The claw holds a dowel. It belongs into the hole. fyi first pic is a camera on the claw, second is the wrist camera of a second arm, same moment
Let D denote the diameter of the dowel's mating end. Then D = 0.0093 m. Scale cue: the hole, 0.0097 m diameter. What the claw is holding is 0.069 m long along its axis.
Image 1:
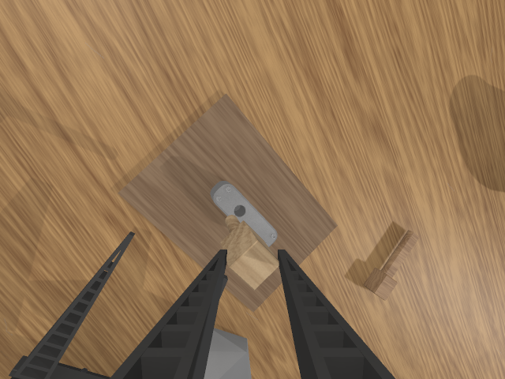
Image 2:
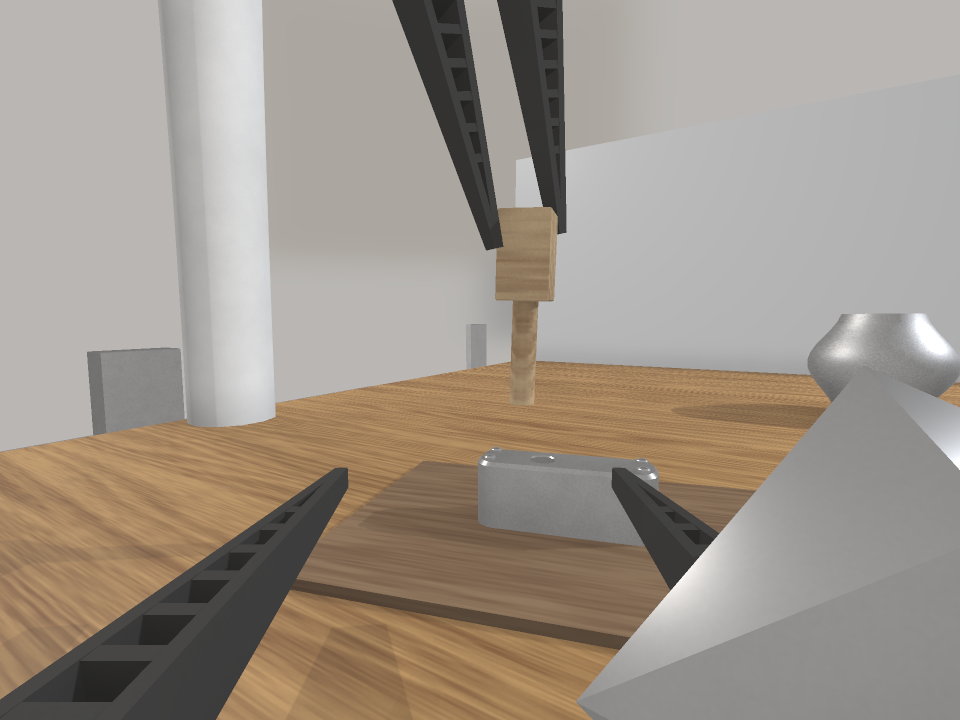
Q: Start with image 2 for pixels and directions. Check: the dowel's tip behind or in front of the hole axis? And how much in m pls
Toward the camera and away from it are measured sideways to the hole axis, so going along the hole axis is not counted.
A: In front, 0.008 m
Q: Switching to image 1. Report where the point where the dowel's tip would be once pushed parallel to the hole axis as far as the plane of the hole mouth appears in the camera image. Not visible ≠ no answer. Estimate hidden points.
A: (226, 213)
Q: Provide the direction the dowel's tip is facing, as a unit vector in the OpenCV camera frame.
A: [-0.25, -0.20, 0.95]
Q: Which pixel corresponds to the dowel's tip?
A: (231, 220)
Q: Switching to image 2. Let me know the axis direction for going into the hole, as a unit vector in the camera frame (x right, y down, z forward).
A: [0.00, 1.00, 0.09]
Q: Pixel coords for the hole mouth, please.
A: (542, 459)
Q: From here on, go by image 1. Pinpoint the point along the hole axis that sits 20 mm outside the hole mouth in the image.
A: (245, 217)
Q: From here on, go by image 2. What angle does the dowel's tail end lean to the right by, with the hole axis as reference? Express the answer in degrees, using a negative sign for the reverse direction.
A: 1.8
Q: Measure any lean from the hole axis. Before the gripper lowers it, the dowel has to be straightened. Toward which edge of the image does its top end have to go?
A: Left
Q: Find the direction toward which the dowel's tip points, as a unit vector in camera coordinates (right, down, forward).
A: [-0.03, 0.99, 0.14]
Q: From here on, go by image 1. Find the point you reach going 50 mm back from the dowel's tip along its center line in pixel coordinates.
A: (246, 249)
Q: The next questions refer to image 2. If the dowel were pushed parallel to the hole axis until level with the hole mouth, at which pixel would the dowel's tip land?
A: (521, 464)
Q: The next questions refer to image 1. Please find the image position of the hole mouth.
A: (240, 211)
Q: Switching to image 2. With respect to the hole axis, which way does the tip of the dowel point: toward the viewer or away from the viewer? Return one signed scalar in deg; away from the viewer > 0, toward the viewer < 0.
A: 2.6
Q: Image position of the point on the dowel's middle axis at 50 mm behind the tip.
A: (526, 267)
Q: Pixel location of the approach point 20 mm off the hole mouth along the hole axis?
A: (543, 409)
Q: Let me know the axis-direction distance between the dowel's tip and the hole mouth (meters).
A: 0.024 m
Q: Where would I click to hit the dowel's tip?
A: (521, 402)
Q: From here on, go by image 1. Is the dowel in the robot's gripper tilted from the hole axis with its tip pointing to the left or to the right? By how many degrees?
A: Right, 0.2 degrees
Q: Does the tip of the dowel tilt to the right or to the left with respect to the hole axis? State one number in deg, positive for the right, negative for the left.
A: 0.2
